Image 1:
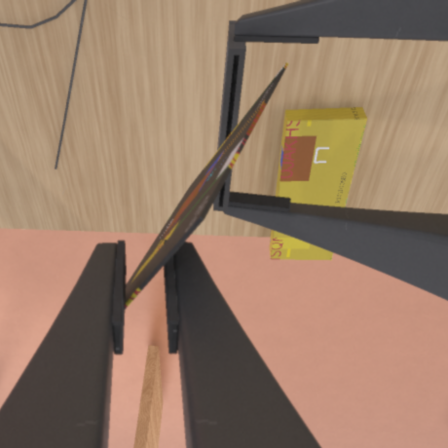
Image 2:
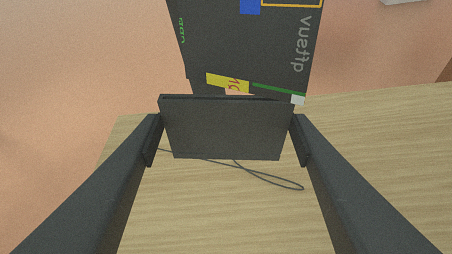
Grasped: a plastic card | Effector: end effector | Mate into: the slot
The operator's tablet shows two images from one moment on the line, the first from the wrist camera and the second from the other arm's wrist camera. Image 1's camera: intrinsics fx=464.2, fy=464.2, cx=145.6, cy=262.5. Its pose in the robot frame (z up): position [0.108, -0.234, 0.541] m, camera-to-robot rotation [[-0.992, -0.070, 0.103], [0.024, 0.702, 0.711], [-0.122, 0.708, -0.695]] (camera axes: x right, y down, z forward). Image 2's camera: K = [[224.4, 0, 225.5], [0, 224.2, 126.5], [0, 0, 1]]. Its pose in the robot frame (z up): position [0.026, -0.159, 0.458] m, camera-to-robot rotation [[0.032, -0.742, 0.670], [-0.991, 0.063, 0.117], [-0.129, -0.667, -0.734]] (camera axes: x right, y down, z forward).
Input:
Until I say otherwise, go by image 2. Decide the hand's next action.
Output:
Tilt the plastic card's back end 14° nearer to the camera, pivoting on its tip. Twist it 30° anticlockwise, as seen from its back end. Move the plastic card 4.7 mm to the left and 1.3 mm further from the camera. Then slide it straight in.
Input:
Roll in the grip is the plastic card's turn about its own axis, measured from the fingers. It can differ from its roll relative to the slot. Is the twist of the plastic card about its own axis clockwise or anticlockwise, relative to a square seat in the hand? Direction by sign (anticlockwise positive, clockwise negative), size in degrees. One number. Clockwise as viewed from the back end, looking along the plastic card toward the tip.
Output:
-30
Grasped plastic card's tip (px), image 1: x=233, y=132
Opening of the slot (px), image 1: x=227, y=139
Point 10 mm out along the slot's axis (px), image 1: x=227, y=151
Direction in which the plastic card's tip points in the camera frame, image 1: [0.38, -0.59, 0.71]
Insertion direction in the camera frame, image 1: [0.14, -0.61, 0.78]
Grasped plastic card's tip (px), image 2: x=237, y=90
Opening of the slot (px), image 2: x=225, y=98
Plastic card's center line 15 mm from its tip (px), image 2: x=237, y=53
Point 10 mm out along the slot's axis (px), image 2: x=225, y=79
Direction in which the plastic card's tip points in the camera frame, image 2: [0.02, 0.84, 0.54]
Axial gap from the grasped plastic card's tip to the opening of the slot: 5.5 mm
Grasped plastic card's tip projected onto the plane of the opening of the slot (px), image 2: x=236, y=100
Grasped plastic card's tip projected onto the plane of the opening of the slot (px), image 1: x=233, y=126
